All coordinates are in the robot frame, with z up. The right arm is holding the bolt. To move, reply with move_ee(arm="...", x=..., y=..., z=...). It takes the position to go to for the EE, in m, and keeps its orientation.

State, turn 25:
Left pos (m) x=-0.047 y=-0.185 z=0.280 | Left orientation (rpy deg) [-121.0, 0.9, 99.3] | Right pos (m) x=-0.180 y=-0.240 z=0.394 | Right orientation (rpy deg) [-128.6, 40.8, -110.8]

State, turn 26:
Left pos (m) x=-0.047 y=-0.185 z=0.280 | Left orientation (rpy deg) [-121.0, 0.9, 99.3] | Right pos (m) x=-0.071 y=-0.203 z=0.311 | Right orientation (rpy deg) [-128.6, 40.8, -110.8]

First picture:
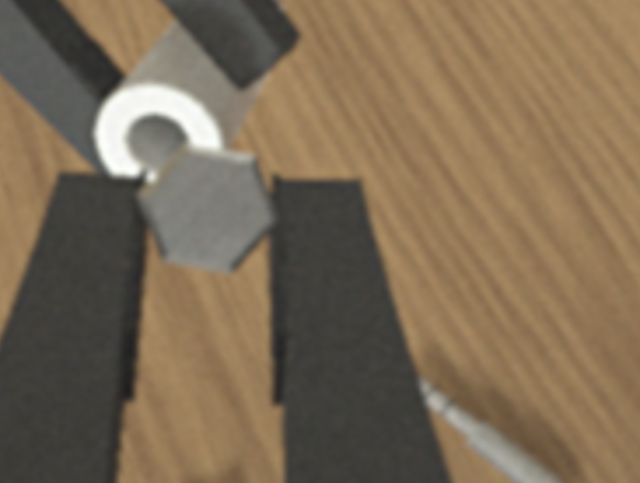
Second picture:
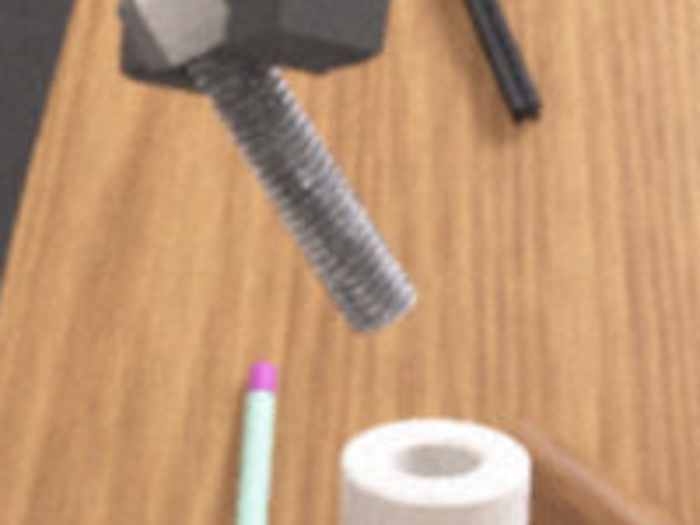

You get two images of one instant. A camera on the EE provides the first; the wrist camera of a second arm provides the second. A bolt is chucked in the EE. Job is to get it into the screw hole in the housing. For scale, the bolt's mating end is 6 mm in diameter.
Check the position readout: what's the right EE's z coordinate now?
0.311
